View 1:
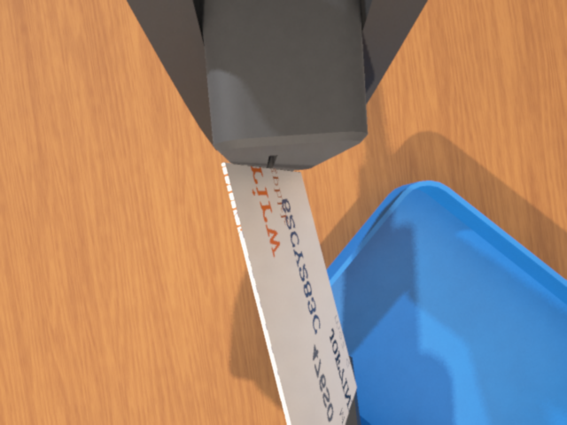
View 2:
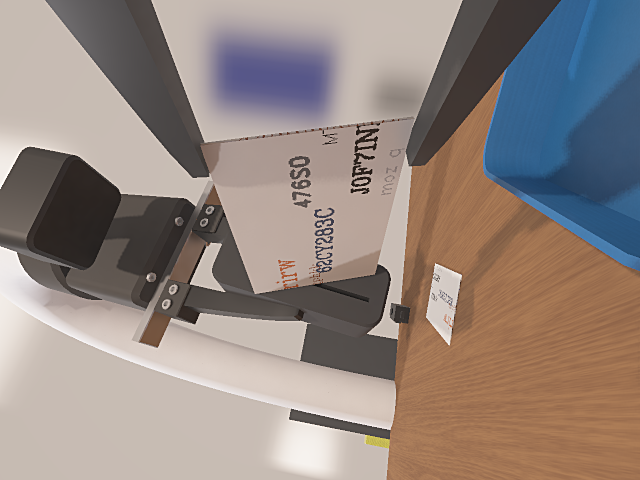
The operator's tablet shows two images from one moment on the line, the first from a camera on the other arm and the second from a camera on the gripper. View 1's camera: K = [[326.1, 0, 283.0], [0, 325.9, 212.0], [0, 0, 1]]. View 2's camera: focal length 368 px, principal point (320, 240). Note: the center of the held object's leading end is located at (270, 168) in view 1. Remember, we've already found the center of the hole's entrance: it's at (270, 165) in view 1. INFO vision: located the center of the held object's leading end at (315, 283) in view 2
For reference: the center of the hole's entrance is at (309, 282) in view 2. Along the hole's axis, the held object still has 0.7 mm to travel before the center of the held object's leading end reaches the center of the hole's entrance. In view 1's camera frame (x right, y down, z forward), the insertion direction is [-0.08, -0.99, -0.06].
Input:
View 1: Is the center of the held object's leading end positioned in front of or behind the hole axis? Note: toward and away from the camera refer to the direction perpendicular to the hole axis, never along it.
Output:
behind
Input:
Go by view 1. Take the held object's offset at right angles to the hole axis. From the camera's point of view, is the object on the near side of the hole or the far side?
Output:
The far side.
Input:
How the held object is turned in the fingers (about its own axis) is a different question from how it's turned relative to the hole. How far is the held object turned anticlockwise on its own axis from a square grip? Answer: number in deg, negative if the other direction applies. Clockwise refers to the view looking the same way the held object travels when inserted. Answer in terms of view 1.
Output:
+4
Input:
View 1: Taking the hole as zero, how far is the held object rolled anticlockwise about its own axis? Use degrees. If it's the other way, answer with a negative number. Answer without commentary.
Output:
+26
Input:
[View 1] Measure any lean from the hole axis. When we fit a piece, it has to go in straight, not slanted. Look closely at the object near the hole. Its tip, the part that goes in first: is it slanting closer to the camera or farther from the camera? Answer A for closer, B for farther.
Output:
B
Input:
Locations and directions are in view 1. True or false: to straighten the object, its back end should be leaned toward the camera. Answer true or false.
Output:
false
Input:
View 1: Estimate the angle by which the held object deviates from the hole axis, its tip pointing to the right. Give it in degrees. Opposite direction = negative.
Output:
-10
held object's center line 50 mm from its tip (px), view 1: (310, 323)
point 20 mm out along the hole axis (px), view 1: (275, 230)
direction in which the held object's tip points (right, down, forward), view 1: [-0.25, -0.97, 0.03]
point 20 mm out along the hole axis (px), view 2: (310, 268)
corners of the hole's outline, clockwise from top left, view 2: (253, 262), (368, 297), (367, 302), (251, 266)
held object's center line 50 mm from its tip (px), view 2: (313, 216)
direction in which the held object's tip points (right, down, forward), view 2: [0.01, 0.54, 0.84]
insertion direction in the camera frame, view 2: [-0.04, 0.37, 0.93]
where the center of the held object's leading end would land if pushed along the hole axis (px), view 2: (315, 283)
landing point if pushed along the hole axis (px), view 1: (270, 166)
